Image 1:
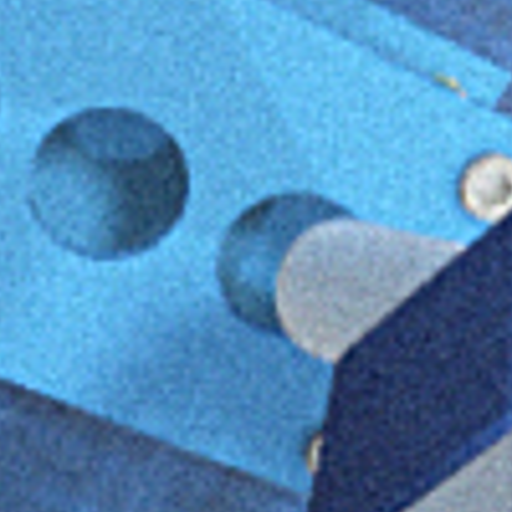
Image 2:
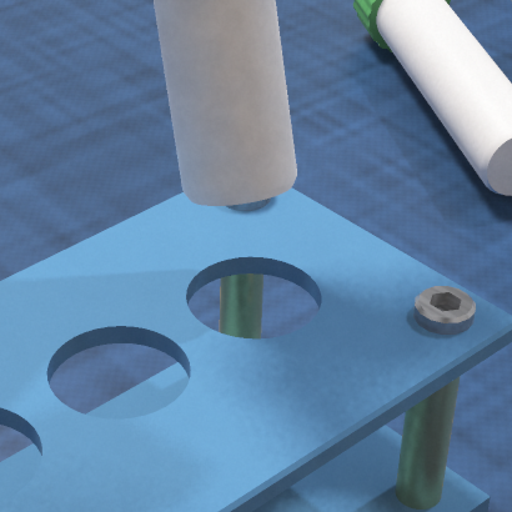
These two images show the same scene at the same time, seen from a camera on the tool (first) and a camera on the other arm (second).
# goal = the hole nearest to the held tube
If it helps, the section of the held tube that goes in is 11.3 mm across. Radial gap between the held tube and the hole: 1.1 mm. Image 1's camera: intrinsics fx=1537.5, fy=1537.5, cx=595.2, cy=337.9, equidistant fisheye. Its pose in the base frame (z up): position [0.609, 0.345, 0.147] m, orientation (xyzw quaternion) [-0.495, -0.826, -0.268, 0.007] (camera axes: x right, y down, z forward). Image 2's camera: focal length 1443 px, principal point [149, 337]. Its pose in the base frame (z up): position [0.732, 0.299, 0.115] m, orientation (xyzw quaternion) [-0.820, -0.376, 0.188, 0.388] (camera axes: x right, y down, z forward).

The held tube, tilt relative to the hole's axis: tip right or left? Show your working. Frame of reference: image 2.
Tip at [241, 191]
10 mm back along its center line: [226, 90]
If it were straight, that would be at [243, 101]
The difference has a component of 17.6 px left
At about 10.6 px/mm, that's 17.6 / 10.6 = 1.7 mm
Its tail end leans asin(1.7 / 10) = 10° that way, so its tip points right
Answer: right
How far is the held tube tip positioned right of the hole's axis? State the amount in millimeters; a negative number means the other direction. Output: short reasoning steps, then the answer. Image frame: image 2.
Tip at [241, 191], hole at [253, 296]
Gap along the axis ≈ 10.5 mm
Pushed straight in, it lands at [238, 277]
Its miss has a component of 15.6 px left
Scale that way ≈ 9.88 px/mm
Offset = 15.6 / 9.88 = 1.6 mm
Answer: -1.6
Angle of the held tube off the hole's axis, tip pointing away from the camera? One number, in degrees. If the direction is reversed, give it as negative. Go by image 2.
-19
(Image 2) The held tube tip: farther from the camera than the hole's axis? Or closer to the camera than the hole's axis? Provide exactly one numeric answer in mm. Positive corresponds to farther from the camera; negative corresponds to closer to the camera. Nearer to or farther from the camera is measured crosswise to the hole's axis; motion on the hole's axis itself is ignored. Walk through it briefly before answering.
Image 2: tip at [241, 191], hole at [253, 296]
Image 1: tip at [338, 288], hole at [294, 266]
Let g be the gap along the axis, d the offset away from image 2's camera, and s the offset to the right in image 2
s ≈ -1.6 mm
In image 2 it looks 10.2 mm out along the axis: 0.8 g + 0.61 d = 10.2
In image 1 it looks 2.9 mm across the axis (right is positive): 1.0 d + 0.09 s = 2.9
Solving: g = 10.4 mm, d = 3.0 mm
Answer: 3.0
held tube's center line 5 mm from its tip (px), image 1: [363, 296]
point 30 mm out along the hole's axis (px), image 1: [340, 439]
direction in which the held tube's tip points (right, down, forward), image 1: [-0.52, -0.16, 0.84]
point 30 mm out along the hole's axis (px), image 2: [263, 23]
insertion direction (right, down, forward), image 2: [0.02, 0.78, 0.63]
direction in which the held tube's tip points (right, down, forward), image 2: [0.16, 0.93, 0.32]
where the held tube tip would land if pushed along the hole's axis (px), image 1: [322, 238]
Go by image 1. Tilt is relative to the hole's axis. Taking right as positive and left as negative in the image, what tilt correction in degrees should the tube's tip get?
18°
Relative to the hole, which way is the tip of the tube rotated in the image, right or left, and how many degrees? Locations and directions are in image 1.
Left, 18 degrees
